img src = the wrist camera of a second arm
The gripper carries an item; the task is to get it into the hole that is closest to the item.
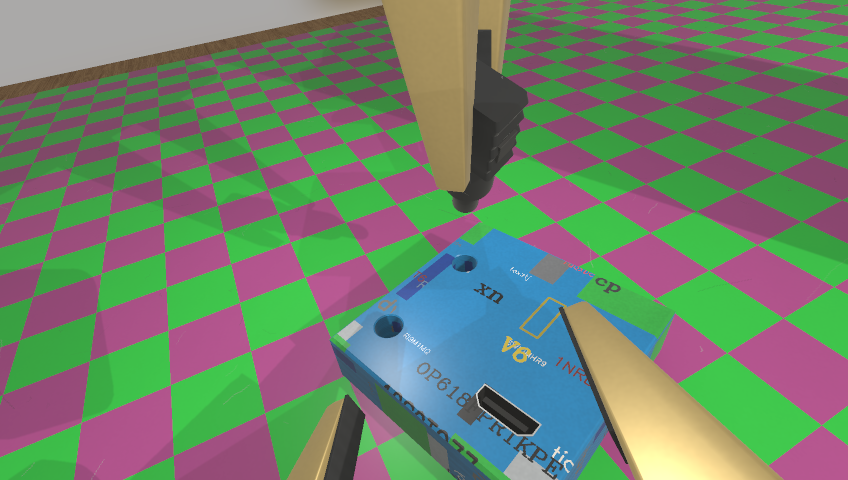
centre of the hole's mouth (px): [464, 262]
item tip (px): [465, 201]
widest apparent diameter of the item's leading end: 26 px
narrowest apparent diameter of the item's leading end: 23 px
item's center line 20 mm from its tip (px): [469, 164]
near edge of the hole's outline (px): [464, 271]
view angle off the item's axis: 26°
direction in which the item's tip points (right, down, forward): [0.03, 0.36, 0.93]
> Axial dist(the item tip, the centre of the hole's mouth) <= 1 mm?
no
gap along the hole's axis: 19.0 mm
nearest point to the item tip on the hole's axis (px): [461, 211]
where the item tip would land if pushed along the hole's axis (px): [467, 252]
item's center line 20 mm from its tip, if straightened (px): [462, 136]
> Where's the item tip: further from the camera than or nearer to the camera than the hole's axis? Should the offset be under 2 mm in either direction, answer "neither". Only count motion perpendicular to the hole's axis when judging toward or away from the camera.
further
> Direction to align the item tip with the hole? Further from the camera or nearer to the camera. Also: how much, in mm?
4.4 mm nearer
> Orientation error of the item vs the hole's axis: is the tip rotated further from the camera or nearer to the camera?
further
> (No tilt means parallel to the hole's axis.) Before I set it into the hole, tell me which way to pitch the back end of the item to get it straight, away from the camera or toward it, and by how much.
Away from the camera by 29°
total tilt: 30°
